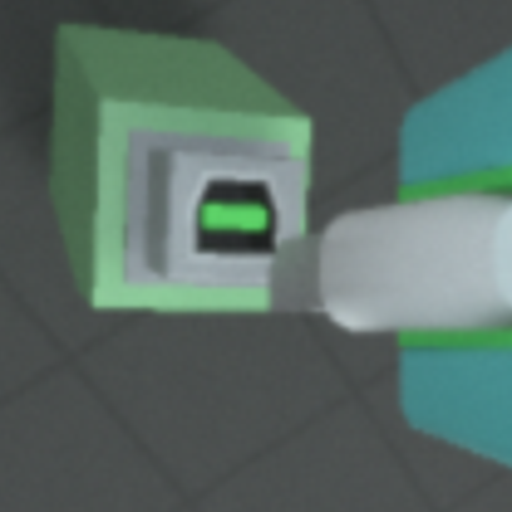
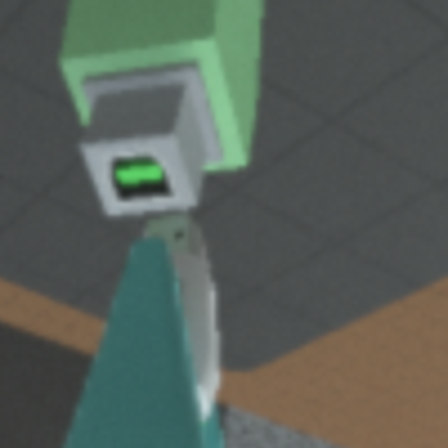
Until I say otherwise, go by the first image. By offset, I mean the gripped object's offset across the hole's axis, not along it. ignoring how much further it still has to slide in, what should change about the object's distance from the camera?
make it closer
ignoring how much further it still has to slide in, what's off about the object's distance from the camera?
it's too far
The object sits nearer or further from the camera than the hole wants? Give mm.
Further, 6.2 mm.
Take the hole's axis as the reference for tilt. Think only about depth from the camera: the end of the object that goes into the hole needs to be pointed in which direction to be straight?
Away from the camera
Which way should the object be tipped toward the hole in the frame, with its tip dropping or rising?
rising
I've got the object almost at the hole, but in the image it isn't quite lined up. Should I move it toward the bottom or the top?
top
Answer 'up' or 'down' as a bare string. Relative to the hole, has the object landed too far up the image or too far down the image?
down
